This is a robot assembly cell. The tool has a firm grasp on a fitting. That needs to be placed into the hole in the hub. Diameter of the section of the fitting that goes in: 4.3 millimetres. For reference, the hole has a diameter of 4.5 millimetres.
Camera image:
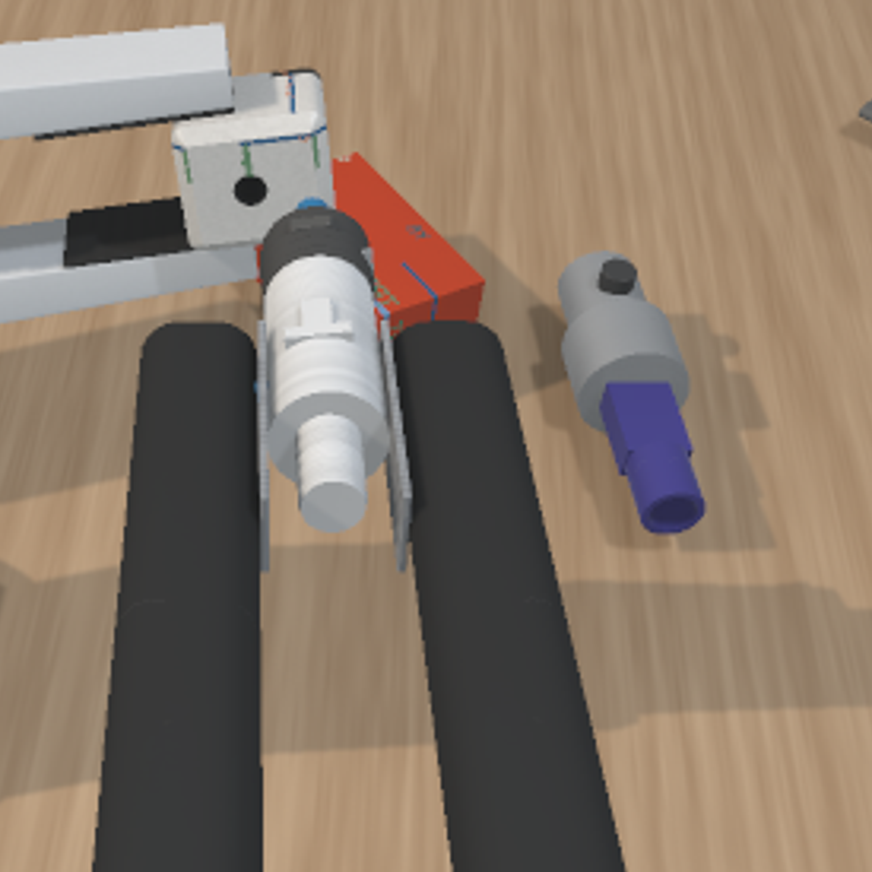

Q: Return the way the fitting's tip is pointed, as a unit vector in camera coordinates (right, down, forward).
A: [-0.01, -0.60, 0.80]
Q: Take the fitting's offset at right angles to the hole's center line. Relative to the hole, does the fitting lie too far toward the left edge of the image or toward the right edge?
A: It lies too far toward the right edge.
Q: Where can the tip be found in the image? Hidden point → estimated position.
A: (312, 212)
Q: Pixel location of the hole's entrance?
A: (250, 190)
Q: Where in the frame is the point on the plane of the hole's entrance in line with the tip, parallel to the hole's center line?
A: (308, 152)
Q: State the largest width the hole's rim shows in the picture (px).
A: 34 px
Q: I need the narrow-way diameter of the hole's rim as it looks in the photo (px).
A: 30 px
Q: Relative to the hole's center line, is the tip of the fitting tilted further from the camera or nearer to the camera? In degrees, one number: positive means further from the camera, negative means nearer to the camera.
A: 0
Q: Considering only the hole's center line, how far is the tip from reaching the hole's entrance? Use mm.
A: 16.4 mm
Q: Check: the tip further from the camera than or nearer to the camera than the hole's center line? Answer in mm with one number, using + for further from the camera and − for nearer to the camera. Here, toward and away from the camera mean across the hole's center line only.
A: -5.2
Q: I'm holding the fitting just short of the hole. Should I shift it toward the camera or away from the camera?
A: I should shift it away from the camera.
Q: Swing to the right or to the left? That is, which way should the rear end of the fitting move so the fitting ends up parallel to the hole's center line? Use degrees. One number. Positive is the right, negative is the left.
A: 0
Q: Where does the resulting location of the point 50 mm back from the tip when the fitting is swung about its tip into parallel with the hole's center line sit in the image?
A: (329, 456)
